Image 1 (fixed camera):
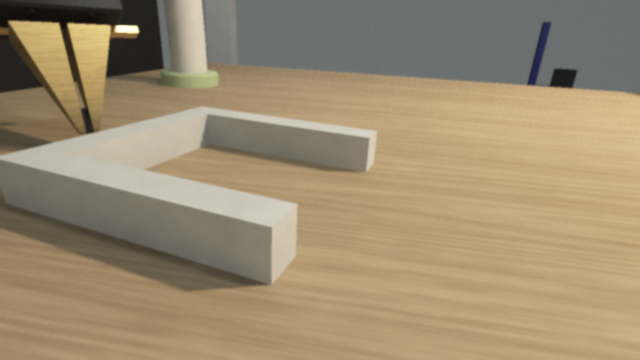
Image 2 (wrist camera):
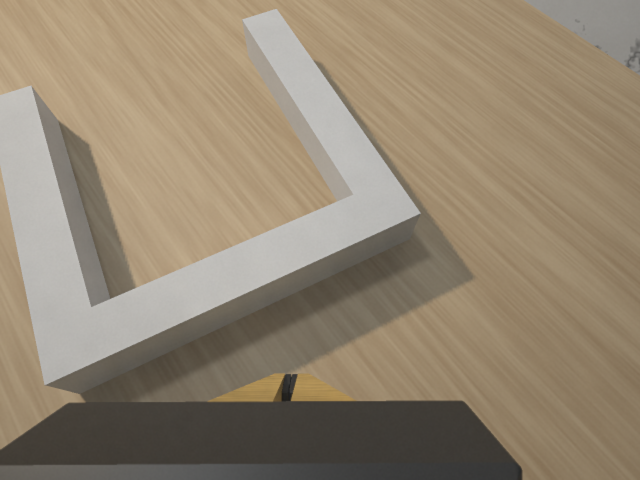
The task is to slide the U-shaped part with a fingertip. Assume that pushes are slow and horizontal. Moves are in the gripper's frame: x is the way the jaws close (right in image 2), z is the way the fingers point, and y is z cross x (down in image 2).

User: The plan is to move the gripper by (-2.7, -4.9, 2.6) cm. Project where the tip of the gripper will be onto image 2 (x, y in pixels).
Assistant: (235, 251)

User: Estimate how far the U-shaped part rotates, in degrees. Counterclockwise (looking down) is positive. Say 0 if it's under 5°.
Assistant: 0
